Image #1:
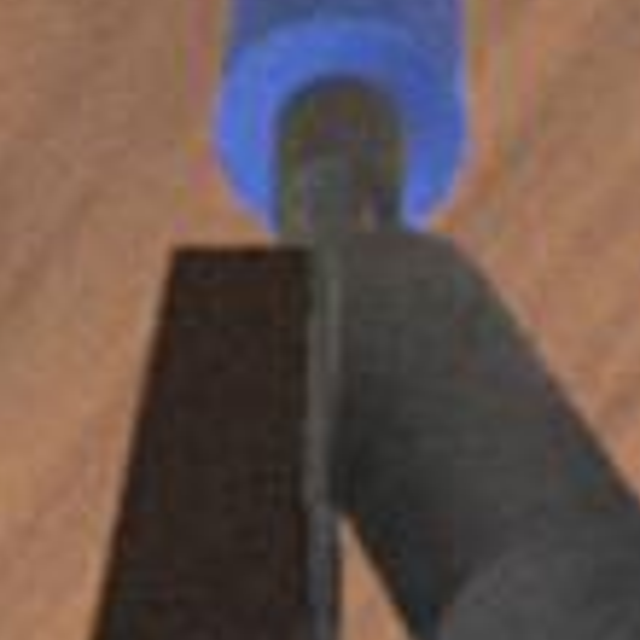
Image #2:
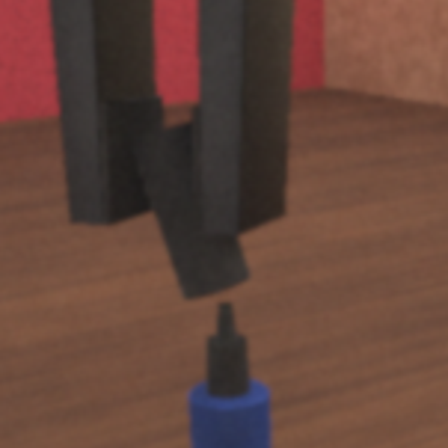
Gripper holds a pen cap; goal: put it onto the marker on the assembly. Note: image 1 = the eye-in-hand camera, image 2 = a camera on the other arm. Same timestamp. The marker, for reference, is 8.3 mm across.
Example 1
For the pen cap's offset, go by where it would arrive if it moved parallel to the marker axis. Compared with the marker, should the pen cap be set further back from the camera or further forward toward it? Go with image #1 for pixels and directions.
Further forward
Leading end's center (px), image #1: [380, 330]
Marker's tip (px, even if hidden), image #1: [333, 271]
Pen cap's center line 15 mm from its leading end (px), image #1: [466, 473]
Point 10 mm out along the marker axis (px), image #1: [329, 363]
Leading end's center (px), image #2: [217, 287]
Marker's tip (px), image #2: [225, 303]
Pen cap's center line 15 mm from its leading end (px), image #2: [191, 209]
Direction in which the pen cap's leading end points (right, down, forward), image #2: [0.30, 0.92, 0.24]
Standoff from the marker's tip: 2 mm
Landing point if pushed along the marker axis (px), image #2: [217, 298]
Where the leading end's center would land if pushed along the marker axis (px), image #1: [380, 312]
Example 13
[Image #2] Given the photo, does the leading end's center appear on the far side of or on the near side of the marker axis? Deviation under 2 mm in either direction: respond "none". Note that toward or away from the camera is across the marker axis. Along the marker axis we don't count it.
Far side
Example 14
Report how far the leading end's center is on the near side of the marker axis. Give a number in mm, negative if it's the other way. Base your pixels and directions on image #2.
-3
